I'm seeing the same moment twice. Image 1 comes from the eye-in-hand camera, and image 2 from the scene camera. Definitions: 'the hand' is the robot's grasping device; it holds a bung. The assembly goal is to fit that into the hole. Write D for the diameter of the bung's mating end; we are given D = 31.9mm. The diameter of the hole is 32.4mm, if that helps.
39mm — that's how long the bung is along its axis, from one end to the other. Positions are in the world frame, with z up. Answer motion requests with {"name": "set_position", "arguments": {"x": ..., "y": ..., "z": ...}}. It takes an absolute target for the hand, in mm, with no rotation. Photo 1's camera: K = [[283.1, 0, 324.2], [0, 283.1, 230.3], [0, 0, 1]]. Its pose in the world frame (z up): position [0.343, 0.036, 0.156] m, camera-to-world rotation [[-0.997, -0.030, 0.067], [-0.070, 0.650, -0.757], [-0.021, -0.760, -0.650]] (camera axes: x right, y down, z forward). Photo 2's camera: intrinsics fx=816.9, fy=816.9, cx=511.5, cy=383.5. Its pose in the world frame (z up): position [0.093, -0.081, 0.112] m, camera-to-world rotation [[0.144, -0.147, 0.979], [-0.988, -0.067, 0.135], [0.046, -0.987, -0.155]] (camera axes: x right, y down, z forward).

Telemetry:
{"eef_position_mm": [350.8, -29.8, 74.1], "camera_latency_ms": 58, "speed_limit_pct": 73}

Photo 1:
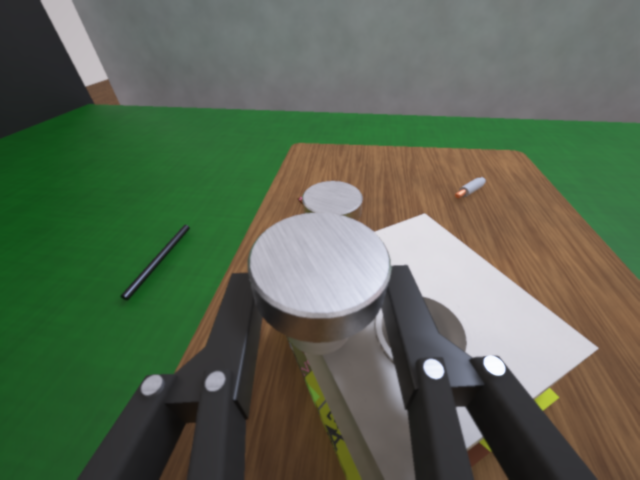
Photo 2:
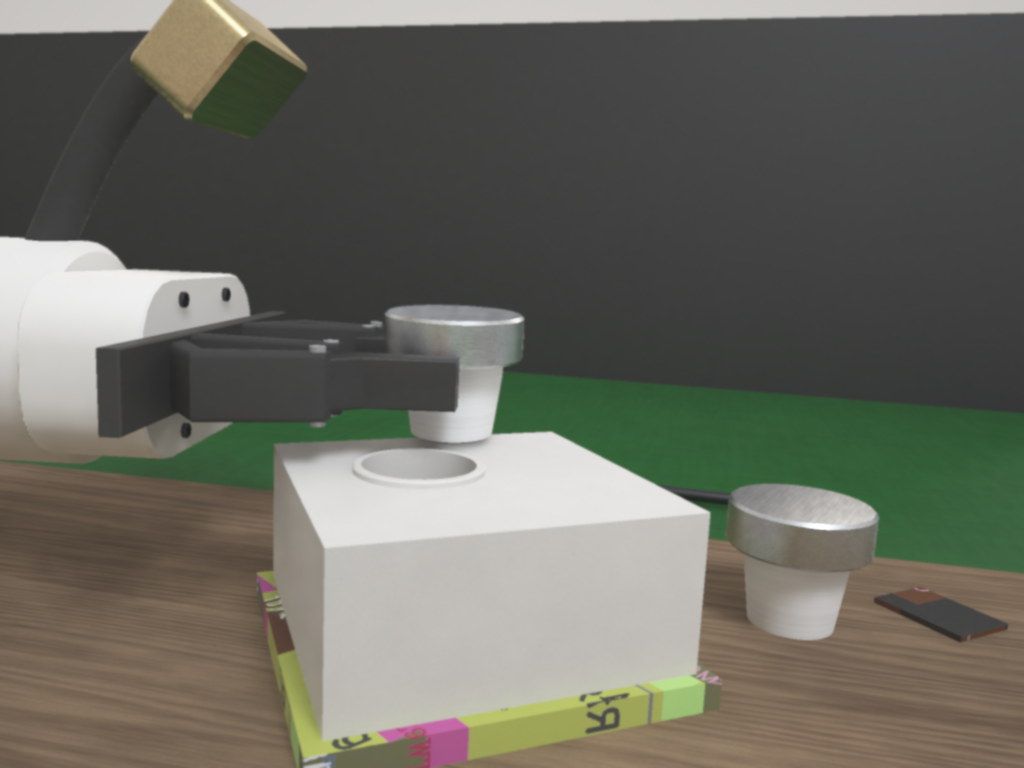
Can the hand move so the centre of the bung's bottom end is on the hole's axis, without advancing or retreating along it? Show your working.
Now at [350.8, -29.8, 74.1]
Move by [-41.3, 0.0, 0.0]
x: 350.8 - 41.3 = 309.5
y: -29.8 + 0.0 = -29.8
z: 74.1 + 0.0 = 74.1
Answer: {"name": "set_position", "arguments": {"x": 309.5, "y": -29.8, "z": 74.1}}

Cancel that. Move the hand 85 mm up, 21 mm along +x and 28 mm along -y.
{"name": "set_position", "arguments": {"x": 371.8, "y": -57.8, "z": 159.1}}
